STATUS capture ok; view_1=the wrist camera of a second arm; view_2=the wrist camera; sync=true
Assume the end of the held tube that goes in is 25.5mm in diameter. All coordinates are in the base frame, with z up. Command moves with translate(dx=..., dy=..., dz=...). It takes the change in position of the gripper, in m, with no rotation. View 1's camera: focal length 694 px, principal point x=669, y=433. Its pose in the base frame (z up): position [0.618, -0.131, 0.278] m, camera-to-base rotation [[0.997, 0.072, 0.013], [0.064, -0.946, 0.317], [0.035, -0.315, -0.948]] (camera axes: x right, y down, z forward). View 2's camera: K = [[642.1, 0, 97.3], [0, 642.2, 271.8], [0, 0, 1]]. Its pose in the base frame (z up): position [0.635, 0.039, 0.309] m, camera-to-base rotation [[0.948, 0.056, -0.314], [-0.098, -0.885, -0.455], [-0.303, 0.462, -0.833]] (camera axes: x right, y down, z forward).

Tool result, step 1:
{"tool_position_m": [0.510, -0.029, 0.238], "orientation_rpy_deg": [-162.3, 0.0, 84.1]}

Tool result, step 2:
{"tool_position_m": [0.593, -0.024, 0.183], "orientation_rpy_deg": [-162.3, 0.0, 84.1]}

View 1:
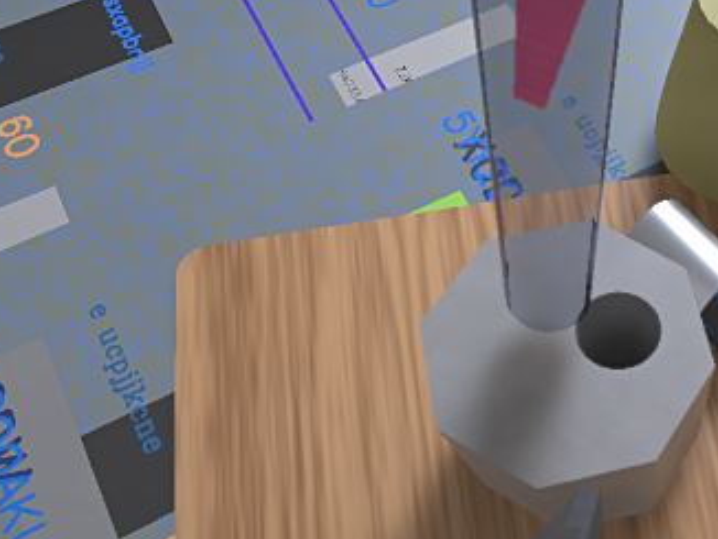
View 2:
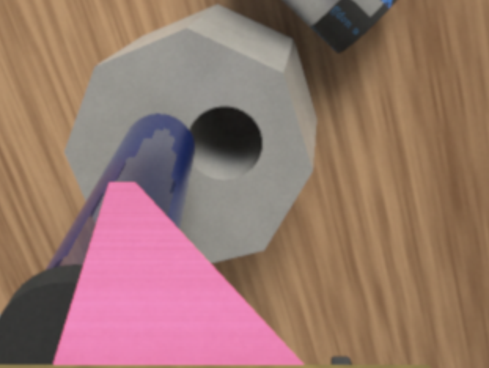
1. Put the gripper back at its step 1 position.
translate(dx=-0.083, dy=-0.005, dz=0.055)

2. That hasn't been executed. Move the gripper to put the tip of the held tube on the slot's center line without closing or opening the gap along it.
translate(dx=0.021, dy=-0.003, dz=0.000)
